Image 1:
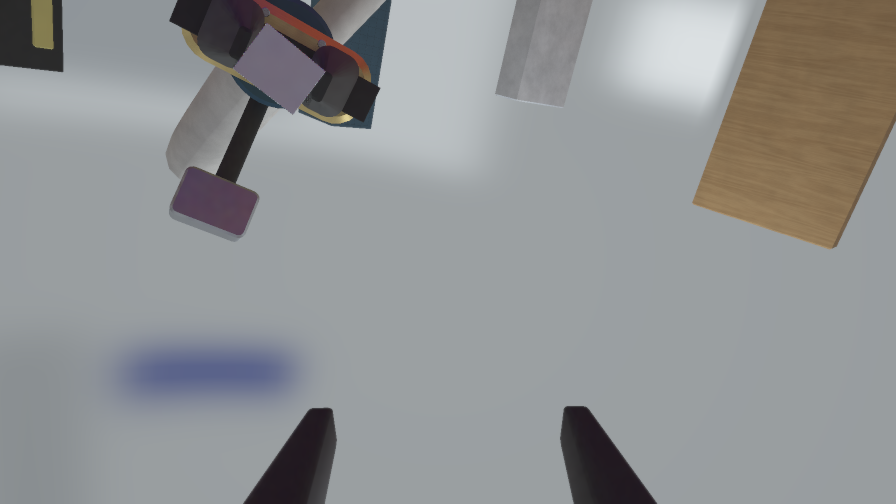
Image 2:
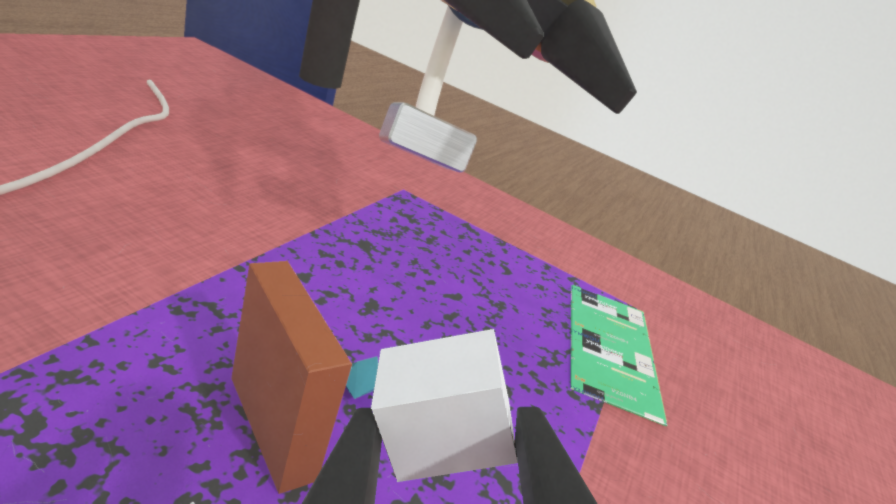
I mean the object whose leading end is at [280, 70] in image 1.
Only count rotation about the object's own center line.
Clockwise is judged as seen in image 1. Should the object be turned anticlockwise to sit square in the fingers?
yes
